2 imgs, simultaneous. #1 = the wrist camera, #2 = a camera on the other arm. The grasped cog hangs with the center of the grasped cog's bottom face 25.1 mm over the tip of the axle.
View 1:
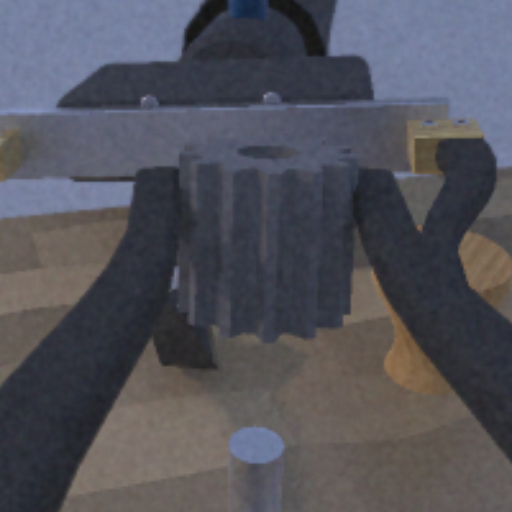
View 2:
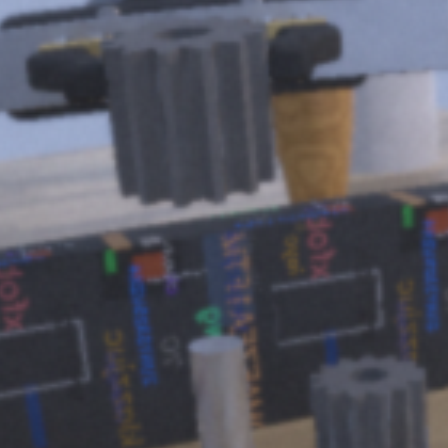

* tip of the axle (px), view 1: [256, 444]
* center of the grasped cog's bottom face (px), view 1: [263, 307]
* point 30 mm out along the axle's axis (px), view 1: [262, 270]
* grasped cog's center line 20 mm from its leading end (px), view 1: [268, 165]
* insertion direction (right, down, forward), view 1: [-0.01, 0.91, 0.41]
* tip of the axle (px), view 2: [216, 344]
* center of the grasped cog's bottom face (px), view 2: [197, 178]
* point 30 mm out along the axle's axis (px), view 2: [195, 146]
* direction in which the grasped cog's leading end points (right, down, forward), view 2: [0.06, 0.89, 0.46]
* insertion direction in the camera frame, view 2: [0.07, 0.95, 0.29]
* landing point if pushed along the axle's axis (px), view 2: [214, 341]
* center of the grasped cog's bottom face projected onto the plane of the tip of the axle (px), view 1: [257, 451]
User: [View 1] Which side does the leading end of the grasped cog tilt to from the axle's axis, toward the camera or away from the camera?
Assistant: toward
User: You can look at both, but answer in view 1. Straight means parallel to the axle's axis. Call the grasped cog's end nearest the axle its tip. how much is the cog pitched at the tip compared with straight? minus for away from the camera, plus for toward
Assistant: +10°
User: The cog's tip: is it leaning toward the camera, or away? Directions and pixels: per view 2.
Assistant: away
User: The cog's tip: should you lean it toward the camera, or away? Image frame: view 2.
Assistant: toward
